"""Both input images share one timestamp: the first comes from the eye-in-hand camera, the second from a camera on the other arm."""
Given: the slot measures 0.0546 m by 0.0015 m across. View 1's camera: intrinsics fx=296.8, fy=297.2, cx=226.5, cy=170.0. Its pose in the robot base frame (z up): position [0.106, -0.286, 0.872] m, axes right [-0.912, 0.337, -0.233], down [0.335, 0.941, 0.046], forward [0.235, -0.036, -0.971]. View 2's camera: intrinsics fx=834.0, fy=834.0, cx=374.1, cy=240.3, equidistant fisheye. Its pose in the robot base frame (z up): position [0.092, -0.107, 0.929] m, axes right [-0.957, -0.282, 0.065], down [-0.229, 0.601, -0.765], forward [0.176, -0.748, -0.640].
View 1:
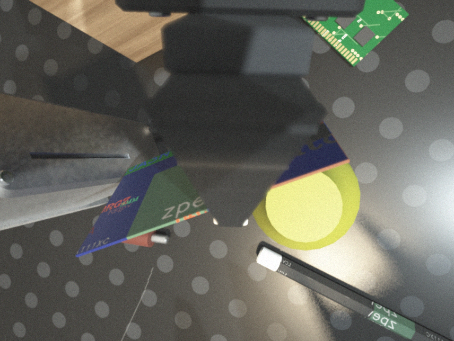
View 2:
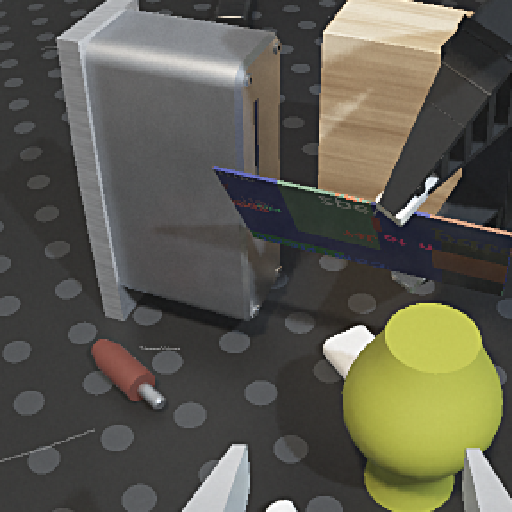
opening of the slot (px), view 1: (91, 156)
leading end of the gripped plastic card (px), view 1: (107, 204)
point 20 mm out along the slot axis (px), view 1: (132, 138)
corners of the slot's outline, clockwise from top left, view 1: (33, 153), (127, 154), (128, 157), (35, 158)
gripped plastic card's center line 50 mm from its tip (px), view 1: (222, 159)
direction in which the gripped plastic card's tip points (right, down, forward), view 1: [-0.91, 0.34, 0.23]
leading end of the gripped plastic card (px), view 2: (235, 205)
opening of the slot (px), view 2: (257, 172)
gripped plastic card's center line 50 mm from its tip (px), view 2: (390, 241)
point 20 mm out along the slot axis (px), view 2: (314, 185)
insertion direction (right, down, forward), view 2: [-0.96, -0.23, 0.18]
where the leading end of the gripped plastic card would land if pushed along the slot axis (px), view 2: (231, 204)
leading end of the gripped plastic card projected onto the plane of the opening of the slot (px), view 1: (105, 205)
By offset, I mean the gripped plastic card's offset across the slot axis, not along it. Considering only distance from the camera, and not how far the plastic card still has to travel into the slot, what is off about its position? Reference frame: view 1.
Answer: It is too close to the camera
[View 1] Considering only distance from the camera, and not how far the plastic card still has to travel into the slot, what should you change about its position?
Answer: Move it farther from the camera
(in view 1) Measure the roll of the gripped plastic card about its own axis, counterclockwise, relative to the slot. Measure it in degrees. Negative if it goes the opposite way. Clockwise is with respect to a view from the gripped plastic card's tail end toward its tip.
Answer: 30
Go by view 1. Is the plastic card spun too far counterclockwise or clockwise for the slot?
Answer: Counterclockwise
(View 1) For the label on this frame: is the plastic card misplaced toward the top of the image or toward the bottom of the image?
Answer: Bottom
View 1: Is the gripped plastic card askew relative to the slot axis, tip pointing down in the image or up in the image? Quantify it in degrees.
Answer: down, 1°
